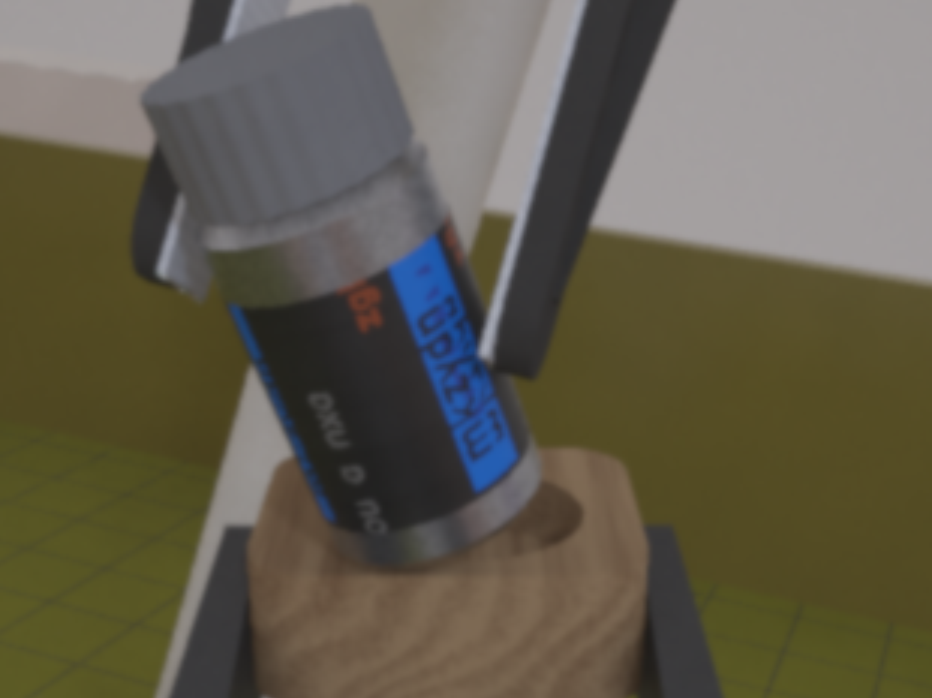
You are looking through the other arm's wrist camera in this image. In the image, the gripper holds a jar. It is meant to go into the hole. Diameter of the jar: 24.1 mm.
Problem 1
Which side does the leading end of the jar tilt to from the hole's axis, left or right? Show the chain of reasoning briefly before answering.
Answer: Leading end at [441, 512]
50 mm back along its center line: [263, 76]
If it were straight, that would be at [438, 33]
The difference has a component of 171.6 px left
At about 10.54 px/mm, that's 171.6 / 10.54 = 16.3 mm
Its rear end leans asin(16.3 / 50) = 19° that way, so its leading end points right
Answer: right
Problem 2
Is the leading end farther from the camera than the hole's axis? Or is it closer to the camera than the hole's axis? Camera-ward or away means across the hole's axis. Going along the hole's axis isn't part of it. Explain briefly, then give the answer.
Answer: Leading end at [441, 512], hole at [460, 511]
Gap along the axis ≈ 4.0 mm
Pushed straight in, it lands at [442, 545]
Its miss has a component of 33.9 px closer to the camera
Scale that way ≈ 3.43 px/mm
Offset = 33.9 / 3.43 = 9.9 mm
Answer: closer
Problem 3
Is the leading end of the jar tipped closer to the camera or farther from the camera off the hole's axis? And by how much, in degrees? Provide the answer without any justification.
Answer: farther, 9 degrees
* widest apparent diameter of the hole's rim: 247 px
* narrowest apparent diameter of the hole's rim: 93 px
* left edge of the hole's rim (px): [337, 511]
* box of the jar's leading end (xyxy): [356, 460, 529, 568]
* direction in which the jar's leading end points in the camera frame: [0.32, 0.82, 0.47]
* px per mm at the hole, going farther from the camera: 3.3
